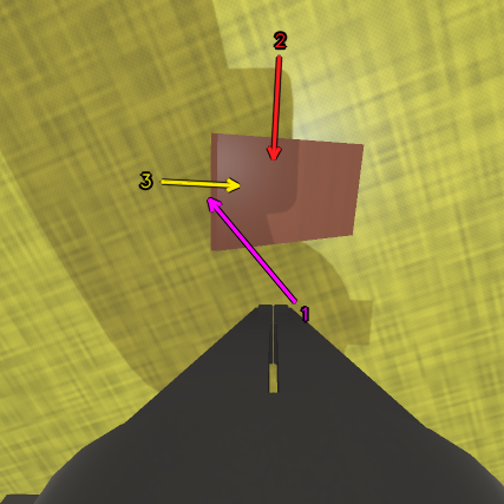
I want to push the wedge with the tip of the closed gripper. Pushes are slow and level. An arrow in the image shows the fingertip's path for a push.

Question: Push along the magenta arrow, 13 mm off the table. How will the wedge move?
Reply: It slides, and turns clockwise by about 40° (seen from above).
